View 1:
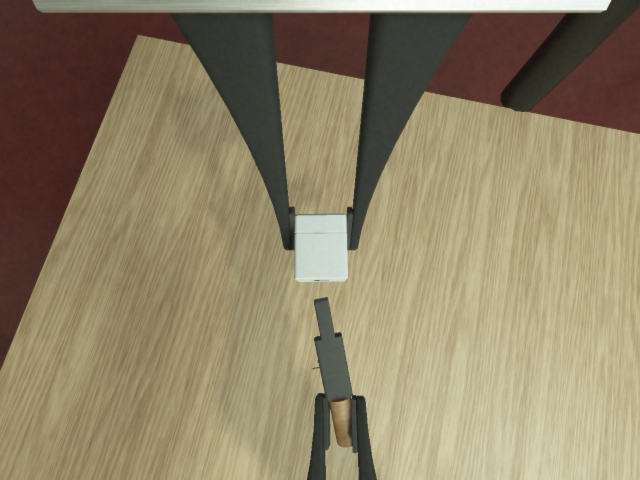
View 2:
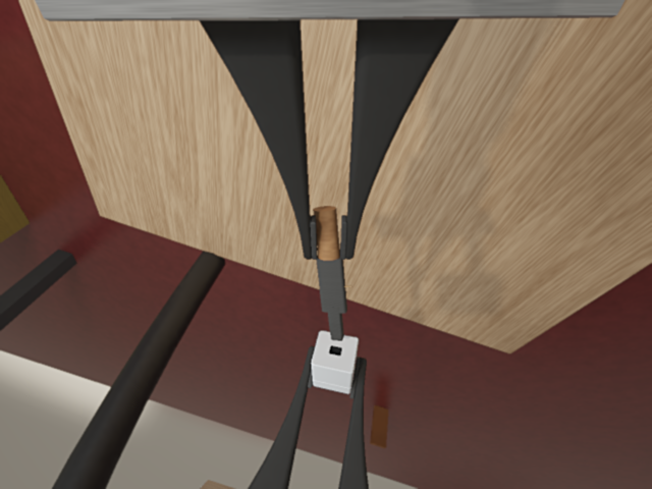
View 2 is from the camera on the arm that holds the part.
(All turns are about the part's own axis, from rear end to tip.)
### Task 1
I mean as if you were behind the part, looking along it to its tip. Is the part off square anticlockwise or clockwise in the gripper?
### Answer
clockwise
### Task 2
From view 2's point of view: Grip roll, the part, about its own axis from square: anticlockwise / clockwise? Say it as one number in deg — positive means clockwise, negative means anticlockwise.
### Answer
14
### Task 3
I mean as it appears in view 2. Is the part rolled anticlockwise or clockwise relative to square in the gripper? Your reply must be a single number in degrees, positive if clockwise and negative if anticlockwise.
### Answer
14
